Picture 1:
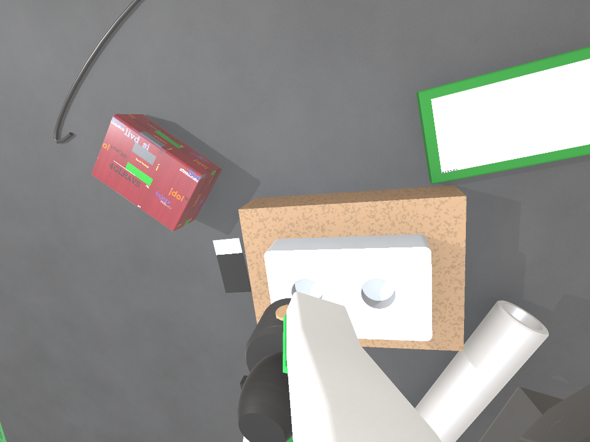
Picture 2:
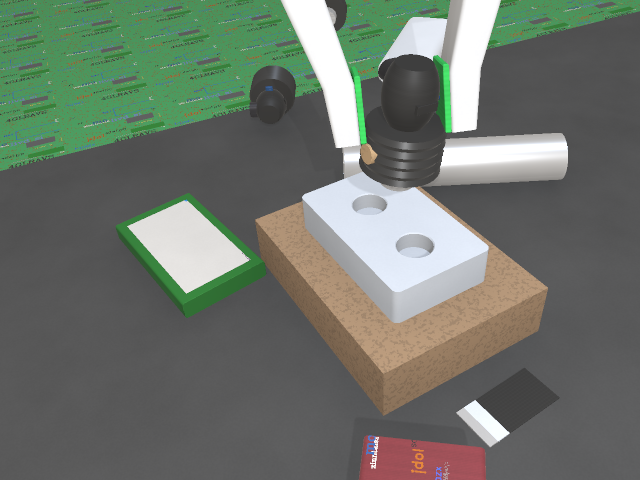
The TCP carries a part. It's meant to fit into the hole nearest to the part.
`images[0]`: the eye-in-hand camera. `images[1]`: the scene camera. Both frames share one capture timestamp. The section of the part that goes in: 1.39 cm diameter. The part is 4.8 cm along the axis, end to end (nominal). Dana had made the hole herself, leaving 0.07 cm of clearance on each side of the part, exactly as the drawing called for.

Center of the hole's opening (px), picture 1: (306, 293)
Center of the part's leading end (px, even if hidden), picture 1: (304, 319)
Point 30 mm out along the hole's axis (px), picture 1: (292, 329)
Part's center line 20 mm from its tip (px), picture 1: (290, 355)
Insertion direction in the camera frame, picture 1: [0.23, -0.29, 0.93]
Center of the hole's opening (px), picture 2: (414, 244)
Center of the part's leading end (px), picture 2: (396, 181)
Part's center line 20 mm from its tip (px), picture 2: (403, 135)
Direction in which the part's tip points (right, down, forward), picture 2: [-0.05, 0.76, 0.64]
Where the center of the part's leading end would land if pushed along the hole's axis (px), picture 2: (395, 242)
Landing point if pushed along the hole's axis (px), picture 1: (317, 283)
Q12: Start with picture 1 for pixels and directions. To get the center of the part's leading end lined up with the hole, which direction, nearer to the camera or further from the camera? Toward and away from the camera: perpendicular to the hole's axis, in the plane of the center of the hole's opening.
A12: Further
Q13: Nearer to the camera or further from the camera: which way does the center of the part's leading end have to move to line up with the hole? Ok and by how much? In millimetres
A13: 7.3 mm further
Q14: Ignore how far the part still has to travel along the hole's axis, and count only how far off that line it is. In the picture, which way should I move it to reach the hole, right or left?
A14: left
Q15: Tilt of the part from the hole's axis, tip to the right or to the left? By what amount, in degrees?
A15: 1° right
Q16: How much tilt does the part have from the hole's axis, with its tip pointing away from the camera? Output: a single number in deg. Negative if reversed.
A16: -6
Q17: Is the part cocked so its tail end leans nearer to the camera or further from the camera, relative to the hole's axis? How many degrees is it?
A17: 6° further
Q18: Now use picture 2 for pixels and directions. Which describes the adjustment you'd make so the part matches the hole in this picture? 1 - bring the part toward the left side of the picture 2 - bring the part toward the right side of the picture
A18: 2
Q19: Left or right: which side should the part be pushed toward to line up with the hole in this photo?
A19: right
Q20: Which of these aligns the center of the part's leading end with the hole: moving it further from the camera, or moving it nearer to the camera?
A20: Nearer
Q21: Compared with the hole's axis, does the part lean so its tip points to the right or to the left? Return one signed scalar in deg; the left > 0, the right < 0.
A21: 6
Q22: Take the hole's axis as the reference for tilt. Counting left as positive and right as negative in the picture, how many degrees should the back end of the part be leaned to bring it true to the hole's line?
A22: 6°
